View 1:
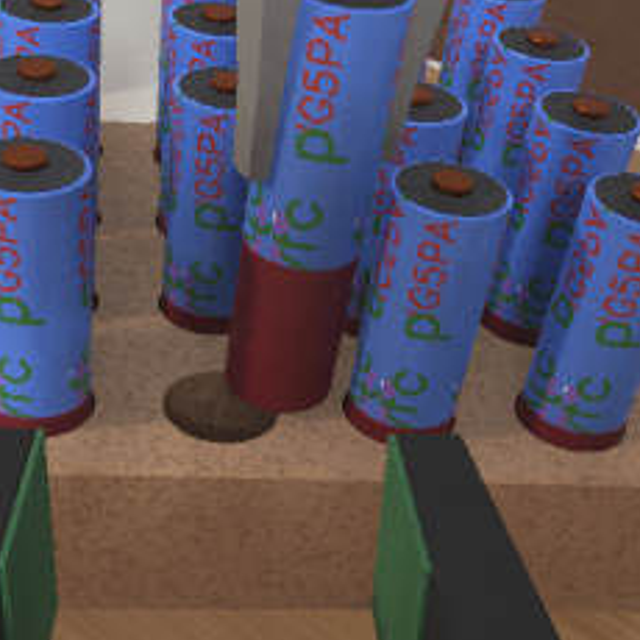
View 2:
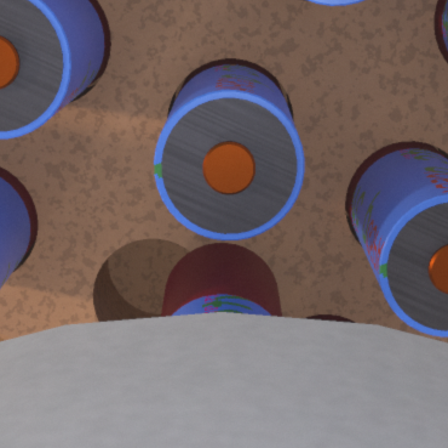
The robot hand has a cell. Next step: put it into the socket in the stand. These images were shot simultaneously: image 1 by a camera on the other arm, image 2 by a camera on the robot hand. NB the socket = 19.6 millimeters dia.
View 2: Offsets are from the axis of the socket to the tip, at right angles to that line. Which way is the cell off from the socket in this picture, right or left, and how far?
Right, 10.8 mm
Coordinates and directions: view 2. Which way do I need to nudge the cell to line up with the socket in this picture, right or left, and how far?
Left, 10.8 mm
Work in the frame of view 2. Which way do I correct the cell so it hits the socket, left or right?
left
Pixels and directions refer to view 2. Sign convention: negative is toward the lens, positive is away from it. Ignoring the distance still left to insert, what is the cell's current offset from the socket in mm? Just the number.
-2.3
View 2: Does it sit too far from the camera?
No.
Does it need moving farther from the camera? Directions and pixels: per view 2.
Yes.
